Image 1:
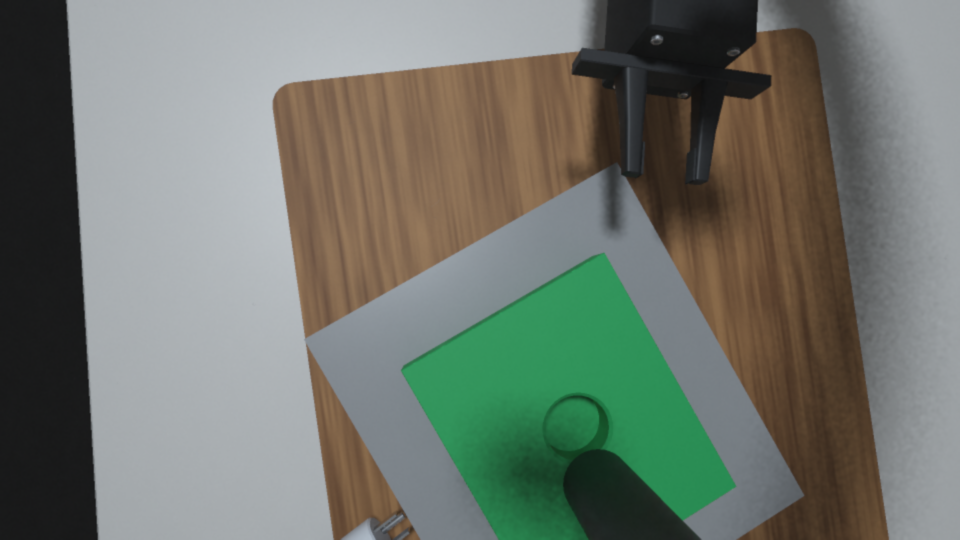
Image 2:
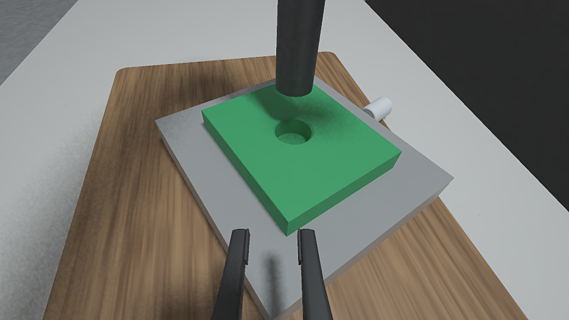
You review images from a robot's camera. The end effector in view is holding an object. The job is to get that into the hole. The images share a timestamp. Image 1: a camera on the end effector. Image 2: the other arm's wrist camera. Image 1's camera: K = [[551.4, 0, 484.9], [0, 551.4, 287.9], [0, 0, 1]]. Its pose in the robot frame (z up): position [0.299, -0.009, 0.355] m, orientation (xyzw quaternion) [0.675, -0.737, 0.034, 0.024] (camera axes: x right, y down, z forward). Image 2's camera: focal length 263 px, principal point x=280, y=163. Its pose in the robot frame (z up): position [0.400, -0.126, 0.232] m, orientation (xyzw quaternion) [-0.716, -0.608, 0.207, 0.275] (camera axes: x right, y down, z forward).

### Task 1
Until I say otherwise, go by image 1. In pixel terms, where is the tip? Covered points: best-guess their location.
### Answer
x=597, y=483

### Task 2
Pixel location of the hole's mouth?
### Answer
x=578, y=428

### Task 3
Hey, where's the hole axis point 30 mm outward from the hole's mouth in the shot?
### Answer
x=593, y=443

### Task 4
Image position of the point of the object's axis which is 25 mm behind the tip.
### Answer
x=613, y=505

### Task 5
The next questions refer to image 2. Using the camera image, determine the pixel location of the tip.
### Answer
x=293, y=86

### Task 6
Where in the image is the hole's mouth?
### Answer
x=293, y=129

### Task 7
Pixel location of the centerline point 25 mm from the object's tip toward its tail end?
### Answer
x=296, y=58

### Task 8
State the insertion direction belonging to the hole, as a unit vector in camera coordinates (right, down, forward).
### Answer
[-0.04, 0.65, 0.76]

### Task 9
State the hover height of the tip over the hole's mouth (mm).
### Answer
35.3

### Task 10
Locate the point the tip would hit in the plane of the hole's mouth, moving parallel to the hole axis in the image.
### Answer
x=291, y=117

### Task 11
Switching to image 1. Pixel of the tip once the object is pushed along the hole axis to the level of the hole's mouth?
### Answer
x=578, y=461

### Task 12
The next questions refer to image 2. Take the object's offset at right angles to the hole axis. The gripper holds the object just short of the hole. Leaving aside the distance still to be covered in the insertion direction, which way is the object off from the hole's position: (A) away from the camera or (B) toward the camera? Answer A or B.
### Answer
A

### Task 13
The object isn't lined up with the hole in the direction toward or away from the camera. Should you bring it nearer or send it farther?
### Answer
Nearer

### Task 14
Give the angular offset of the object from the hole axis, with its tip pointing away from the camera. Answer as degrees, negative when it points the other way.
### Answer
-2

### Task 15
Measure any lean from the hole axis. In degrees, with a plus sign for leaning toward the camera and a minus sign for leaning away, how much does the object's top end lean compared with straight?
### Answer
-2°

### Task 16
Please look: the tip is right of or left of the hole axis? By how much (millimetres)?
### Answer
3.3 mm left

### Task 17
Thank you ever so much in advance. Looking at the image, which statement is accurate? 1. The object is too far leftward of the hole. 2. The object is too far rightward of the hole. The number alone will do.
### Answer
1
